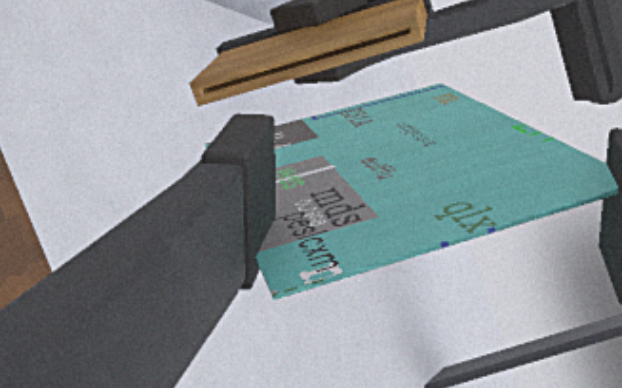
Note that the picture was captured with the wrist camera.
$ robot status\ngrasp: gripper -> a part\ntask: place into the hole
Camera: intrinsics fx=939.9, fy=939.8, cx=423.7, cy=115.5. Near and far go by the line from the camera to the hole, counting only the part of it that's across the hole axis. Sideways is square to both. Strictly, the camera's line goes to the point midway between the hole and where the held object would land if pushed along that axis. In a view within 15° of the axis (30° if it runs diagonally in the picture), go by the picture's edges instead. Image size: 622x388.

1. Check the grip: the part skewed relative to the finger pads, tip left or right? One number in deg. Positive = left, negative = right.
20

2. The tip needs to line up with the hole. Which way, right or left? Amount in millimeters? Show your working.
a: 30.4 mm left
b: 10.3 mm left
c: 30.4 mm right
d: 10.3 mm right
Tip at (327, 114), hole at (304, 62)
Gap along the axis ≈ 29.5 mm
Pushed straight in, it lands at (342, 80)
Its miss has a component of 41.7 px right
Scale that way ≈ 4.05 px/mm
Offset = 41.7 / 4.05 = 10.3 mm
=> b

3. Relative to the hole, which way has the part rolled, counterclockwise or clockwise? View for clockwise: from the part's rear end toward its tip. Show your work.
Across its tip, its midline runs from (211, 143) to (435, 86)
Matched to the hole, that would run from (215, 157) to (432, 73)
So it's rolled about 7° clockwise
=> clockwise

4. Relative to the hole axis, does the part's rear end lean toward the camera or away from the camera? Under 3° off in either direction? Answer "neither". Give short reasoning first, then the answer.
Tip at (327, 114)
50 mm back along its center line: (392, 171)
If it were straight, that would be at (289, 197)
The difference has a component of 65.2 px toward the camera
At about 5.54 px/mm, that's 65.2 / 5.54 = 11.8 mm
Its rear end leans asin(11.8 / 50) = 14° that way, so its tip points away from the camera
=> toward

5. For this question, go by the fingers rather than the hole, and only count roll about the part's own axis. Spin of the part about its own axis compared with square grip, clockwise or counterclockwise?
counterclockwise
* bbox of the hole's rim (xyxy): [205, 30, 406, 93]
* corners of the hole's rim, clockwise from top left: (205, 88), (405, 30), (406, 35), (207, 93)
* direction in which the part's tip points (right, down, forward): [-0.32, -0.20, 0.93]
